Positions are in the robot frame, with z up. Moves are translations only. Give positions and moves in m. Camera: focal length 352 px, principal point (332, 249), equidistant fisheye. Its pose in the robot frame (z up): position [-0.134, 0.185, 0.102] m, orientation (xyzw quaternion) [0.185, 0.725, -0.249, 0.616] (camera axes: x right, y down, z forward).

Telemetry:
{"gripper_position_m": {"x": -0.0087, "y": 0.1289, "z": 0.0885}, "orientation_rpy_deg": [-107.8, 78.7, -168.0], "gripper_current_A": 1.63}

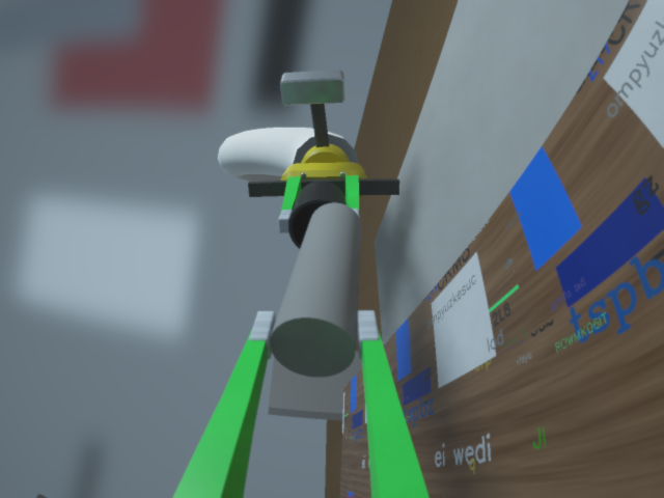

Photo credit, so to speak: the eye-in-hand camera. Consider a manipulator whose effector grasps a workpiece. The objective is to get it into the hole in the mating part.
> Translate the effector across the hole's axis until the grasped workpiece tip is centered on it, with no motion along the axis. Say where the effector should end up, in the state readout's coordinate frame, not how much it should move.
{"x": -0.0053, "y": 0.1301, "z": 0.0982}
